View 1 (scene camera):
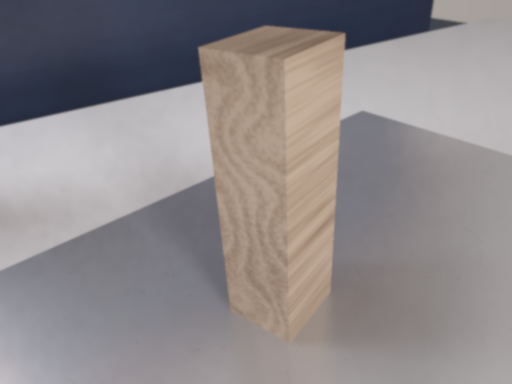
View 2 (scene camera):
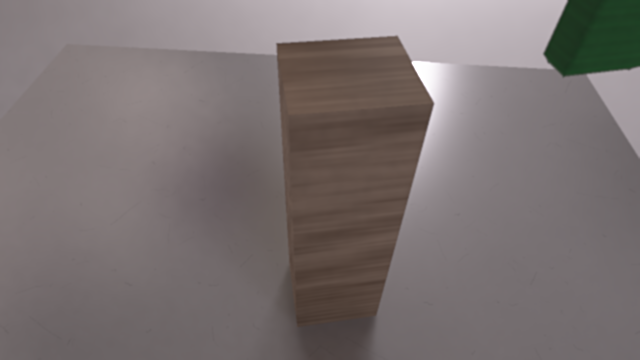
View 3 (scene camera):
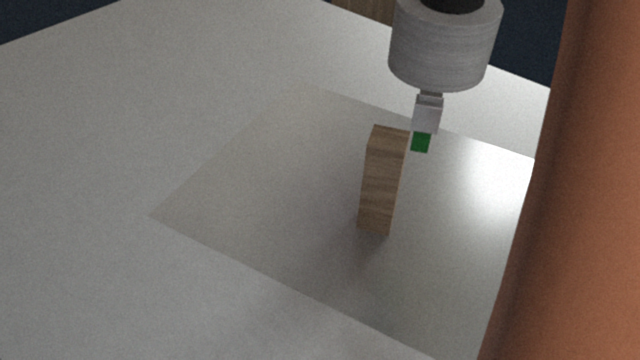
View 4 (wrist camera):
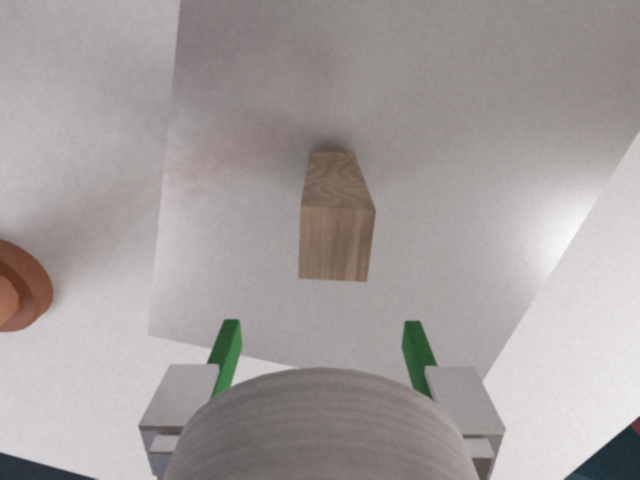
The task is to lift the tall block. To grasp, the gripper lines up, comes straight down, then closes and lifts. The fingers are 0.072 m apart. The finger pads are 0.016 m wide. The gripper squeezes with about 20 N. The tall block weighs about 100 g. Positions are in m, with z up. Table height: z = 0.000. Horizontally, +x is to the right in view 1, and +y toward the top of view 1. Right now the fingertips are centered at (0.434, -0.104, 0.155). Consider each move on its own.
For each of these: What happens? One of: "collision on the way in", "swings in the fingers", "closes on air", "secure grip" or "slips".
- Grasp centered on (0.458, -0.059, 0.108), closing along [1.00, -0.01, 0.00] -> slips
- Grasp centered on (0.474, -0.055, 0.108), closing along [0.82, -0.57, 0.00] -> closes on air
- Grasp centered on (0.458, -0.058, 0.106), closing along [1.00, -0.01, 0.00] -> slips
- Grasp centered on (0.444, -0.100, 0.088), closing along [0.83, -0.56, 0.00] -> secure grip
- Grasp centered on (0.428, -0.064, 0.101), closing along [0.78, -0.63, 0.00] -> collision on the way in
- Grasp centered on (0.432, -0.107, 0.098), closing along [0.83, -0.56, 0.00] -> closes on air
